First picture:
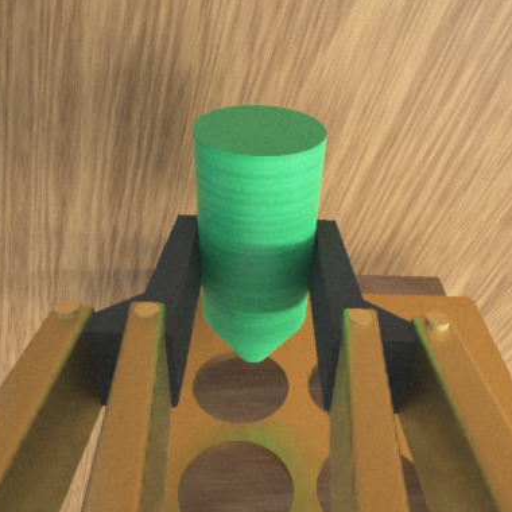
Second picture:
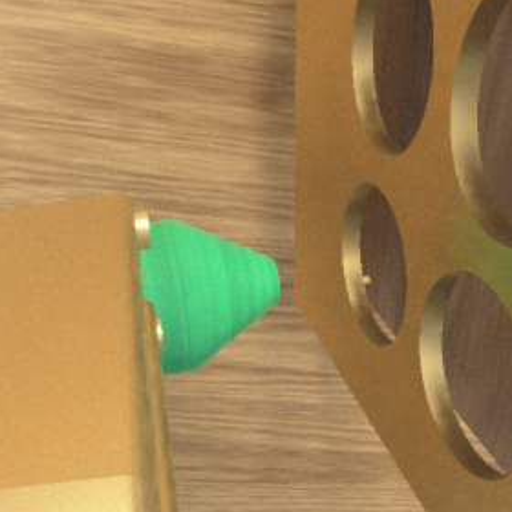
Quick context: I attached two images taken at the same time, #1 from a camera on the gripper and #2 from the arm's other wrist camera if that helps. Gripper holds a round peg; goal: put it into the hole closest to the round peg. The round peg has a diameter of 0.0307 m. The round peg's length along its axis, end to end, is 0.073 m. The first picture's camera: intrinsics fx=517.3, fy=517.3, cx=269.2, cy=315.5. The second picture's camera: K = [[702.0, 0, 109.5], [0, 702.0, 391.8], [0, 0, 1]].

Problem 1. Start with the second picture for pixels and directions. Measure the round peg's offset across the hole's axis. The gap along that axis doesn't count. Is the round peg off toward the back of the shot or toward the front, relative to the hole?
Toward the front
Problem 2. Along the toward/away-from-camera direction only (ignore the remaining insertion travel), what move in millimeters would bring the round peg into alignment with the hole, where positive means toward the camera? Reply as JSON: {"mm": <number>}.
{"mm": -7.3}
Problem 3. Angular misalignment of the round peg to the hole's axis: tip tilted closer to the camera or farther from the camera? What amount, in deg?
0°
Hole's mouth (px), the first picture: (240, 384)
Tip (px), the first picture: (253, 352)
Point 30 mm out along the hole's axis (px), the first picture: (241, 321)
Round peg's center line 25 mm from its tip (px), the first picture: (254, 291)
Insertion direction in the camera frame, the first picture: [-0.04, 0.75, 0.65]
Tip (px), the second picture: (273, 280)
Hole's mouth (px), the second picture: (370, 266)
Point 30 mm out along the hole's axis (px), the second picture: (230, 290)
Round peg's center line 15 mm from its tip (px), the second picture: (200, 292)
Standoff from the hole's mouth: 22.4 mm
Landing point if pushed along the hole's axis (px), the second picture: (384, 261)
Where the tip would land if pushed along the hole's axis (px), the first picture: (251, 397)
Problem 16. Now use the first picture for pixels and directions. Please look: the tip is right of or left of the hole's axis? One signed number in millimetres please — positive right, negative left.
3.9
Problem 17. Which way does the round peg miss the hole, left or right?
right
